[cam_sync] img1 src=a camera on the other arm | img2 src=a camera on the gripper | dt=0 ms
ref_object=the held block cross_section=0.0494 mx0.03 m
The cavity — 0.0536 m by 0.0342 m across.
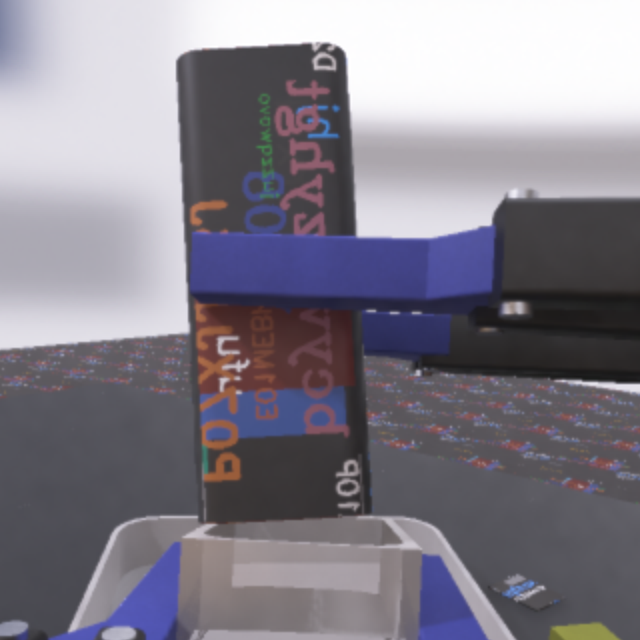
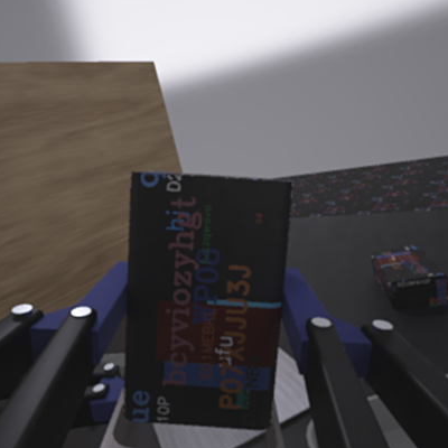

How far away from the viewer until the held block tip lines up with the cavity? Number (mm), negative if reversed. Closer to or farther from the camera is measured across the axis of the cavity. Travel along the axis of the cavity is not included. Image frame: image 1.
-0.4
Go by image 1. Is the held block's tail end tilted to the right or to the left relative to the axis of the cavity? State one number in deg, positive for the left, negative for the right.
+6
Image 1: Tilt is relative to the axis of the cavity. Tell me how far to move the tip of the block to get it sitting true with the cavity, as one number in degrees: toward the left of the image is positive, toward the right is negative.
6°
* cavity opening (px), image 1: (307, 525)
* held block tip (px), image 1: (291, 508)
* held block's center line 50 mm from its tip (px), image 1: (278, 262)
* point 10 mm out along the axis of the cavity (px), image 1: (309, 475)
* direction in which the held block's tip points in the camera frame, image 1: [0.05, 1.00, -0.02]
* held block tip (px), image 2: (198, 398)
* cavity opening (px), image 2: (197, 412)
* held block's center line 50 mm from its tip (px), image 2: (207, 263)
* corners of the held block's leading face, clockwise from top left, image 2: (139, 372), (263, 380), (273, 432), (119, 421)
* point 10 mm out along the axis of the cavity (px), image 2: (198, 388)
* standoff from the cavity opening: 3.1 mm
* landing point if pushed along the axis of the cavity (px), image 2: (198, 406)
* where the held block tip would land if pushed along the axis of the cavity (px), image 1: (291, 524)
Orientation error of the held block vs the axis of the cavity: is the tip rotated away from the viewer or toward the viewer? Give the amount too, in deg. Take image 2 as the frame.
toward, 6 degrees
